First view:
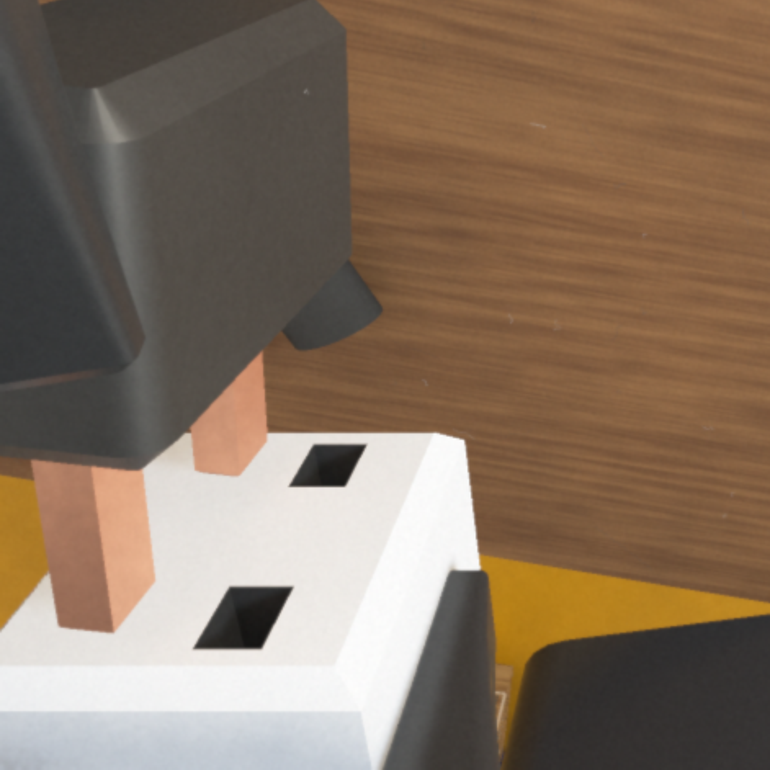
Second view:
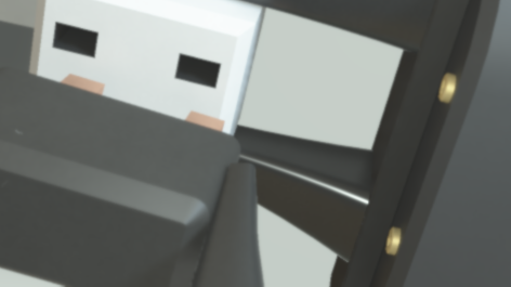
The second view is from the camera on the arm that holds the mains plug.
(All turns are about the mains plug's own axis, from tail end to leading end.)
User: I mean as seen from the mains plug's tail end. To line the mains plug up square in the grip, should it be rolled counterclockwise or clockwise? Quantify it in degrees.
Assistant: 16.4 degrees counterclockwise
